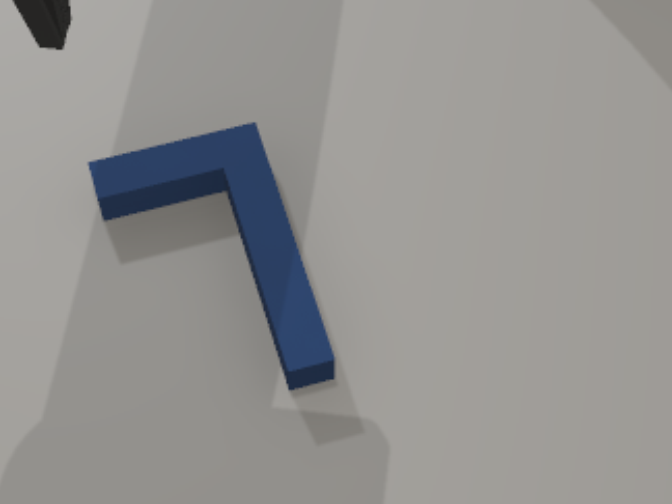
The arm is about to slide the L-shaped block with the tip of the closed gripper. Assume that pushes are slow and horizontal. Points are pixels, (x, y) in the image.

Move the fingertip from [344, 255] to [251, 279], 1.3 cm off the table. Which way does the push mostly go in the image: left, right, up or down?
left

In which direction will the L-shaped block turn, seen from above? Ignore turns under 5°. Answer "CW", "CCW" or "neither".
CW
